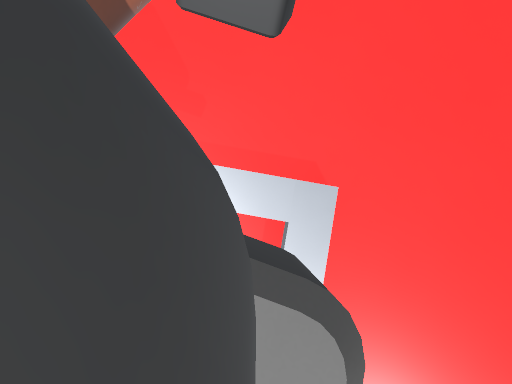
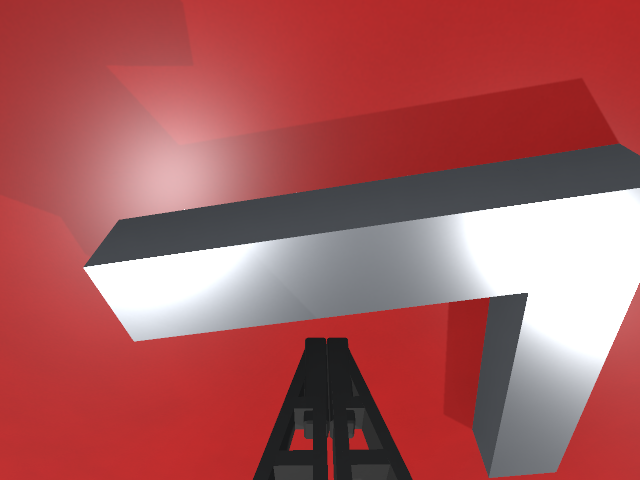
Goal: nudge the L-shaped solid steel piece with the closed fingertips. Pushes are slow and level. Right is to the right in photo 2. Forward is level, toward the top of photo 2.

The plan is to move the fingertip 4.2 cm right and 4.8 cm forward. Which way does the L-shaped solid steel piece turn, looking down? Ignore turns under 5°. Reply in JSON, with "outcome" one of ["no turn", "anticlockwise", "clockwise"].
{"outcome": "clockwise"}
